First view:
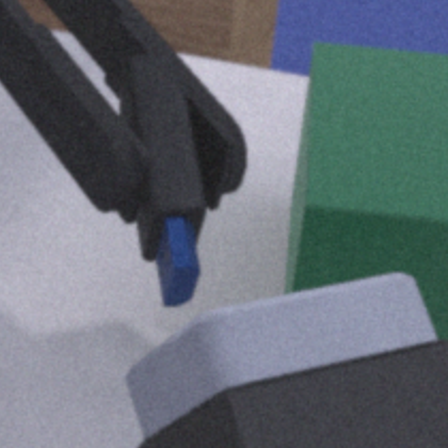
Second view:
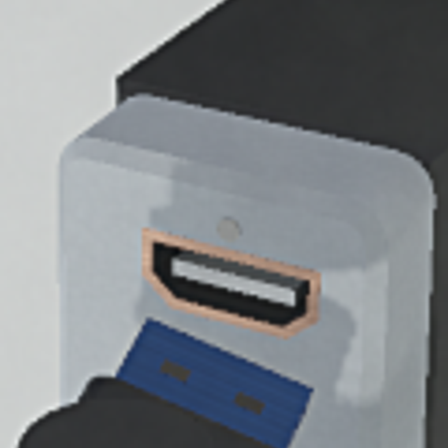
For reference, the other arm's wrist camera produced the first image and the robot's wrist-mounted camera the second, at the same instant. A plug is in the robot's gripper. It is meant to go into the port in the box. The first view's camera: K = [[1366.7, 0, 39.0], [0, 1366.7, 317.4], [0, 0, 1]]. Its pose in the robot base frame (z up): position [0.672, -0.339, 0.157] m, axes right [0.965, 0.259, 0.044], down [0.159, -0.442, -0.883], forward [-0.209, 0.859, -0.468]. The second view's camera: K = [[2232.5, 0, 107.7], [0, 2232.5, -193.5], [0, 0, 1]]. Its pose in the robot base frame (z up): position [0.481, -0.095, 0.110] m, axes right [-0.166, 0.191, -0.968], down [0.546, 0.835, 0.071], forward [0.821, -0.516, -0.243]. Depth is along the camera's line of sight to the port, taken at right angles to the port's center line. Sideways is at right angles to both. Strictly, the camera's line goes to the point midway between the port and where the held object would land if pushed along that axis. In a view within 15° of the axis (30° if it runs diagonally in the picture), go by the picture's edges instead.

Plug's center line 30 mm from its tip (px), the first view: (154, 127)
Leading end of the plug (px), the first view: (182, 288)
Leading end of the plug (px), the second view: (225, 369)

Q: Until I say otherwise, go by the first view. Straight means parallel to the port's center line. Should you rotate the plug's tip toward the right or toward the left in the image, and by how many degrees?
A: Toward the right, 8°

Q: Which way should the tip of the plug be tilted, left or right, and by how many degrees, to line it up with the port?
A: Right, 8 degrees

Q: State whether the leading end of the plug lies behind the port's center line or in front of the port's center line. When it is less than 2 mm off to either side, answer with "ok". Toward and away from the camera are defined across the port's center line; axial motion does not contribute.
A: Behind

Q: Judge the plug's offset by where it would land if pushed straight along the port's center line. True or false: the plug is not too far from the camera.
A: False
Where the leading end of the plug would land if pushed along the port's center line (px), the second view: (276, 317)
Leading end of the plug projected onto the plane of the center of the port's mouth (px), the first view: (201, 344)
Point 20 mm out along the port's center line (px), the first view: (164, 217)
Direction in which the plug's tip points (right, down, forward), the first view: [0.12, 0.90, -0.42]
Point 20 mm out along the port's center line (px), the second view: (112, 399)
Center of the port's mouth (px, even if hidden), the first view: (204, 336)

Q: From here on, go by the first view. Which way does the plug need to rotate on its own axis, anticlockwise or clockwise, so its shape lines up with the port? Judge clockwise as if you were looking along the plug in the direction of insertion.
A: Anticlockwise

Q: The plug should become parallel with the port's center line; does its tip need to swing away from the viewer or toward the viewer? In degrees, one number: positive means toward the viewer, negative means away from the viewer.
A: -12
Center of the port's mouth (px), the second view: (229, 286)
